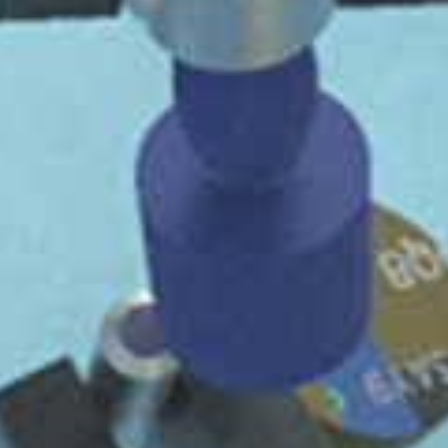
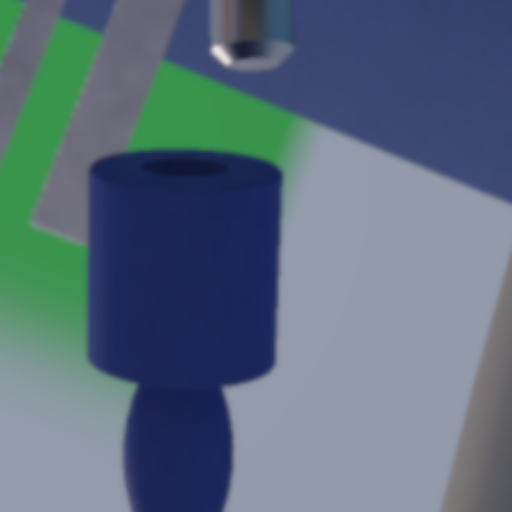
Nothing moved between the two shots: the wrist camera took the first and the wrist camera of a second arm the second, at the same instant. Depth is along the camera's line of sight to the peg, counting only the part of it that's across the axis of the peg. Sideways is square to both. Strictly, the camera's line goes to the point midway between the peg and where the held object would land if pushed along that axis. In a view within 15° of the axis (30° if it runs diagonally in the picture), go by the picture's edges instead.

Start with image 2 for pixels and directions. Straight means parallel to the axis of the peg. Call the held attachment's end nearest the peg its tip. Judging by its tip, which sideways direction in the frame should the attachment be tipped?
Left
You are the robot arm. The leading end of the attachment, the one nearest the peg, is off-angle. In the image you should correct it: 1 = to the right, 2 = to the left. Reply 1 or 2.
2
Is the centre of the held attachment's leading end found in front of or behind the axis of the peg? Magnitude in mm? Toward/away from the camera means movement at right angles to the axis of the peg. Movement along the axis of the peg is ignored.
in front, 6 mm
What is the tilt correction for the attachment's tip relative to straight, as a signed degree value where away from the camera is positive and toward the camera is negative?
+21°
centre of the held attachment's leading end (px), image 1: x=262, y=303
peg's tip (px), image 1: x=146, y=330
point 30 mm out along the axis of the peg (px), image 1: x=182, y=238
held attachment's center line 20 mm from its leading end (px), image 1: x=251, y=168
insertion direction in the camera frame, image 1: [0.03, 0.22, 0.97]
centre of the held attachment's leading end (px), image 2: x=185, y=167
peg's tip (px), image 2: x=253, y=64
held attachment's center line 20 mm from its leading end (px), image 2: x=180, y=354
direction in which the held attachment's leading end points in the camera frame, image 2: [0.00, -0.98, -0.21]
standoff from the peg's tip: 12 mm
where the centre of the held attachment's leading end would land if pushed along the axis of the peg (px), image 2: x=183, y=54
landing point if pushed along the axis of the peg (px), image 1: x=244, y=336
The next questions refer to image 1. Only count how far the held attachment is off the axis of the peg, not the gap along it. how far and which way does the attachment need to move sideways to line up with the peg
9 mm left
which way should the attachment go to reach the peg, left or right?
left
